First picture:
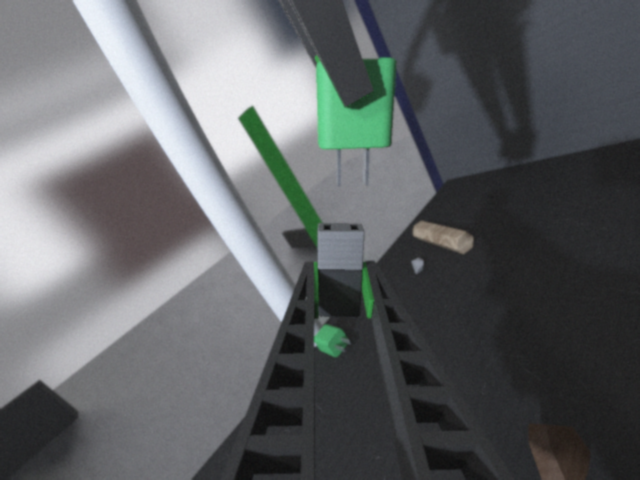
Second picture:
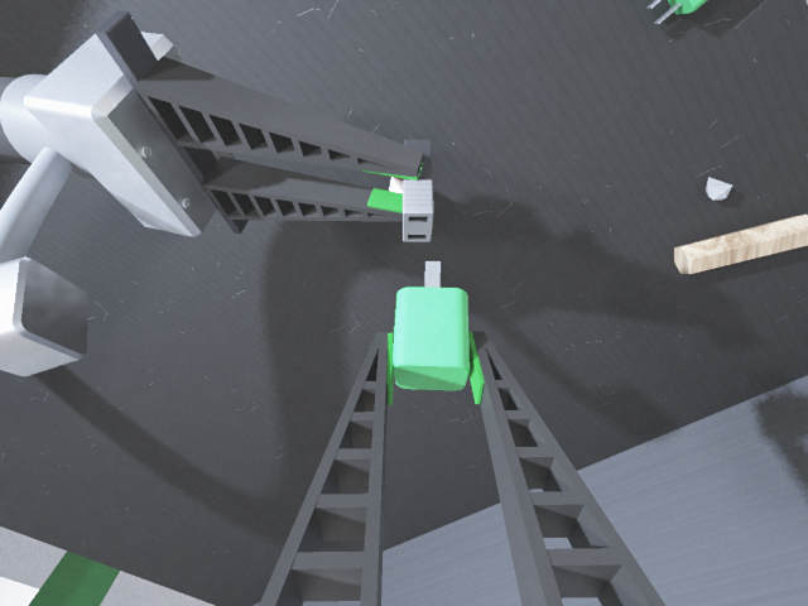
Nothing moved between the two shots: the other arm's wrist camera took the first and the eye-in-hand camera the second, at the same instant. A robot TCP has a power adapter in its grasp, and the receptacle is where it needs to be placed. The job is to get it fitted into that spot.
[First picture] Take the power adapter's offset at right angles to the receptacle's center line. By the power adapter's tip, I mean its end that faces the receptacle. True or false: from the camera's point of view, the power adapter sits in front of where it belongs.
False

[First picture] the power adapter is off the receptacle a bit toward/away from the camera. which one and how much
away, 7.2 mm

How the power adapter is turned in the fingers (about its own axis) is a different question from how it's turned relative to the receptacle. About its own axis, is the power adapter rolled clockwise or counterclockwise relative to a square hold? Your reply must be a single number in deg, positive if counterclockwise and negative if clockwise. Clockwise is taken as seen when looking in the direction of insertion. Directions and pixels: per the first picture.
4

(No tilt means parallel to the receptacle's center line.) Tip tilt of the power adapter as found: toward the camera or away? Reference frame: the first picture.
As found, the tip is tilted 3° away from the camera.

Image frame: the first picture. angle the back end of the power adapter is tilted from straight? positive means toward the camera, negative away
+3°

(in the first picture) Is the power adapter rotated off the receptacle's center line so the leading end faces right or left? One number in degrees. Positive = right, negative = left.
1

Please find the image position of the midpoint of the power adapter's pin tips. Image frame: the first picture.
(352, 184)

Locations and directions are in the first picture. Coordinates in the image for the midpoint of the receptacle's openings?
(340, 227)

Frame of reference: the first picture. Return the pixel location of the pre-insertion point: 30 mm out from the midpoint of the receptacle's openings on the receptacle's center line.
(342, 161)

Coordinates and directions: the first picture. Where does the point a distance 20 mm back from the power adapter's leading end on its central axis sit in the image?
(352, 139)

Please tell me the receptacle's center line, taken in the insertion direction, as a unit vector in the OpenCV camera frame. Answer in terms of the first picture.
[0.00, 0.94, 0.35]

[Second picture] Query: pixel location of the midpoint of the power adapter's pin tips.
(432, 270)

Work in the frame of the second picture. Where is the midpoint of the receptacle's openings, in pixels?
(417, 228)

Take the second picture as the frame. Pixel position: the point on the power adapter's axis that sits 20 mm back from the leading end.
(431, 310)

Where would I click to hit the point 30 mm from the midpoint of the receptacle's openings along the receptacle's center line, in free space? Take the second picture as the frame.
(417, 286)

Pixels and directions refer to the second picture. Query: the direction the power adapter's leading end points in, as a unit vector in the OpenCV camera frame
[0.06, -0.88, 0.48]

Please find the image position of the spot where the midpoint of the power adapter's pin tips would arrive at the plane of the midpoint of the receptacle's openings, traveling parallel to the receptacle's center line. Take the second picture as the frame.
(431, 235)

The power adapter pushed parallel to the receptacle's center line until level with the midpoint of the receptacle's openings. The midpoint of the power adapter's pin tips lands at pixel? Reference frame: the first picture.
(350, 222)

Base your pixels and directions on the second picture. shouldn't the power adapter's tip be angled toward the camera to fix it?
yes

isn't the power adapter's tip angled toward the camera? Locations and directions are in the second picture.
no
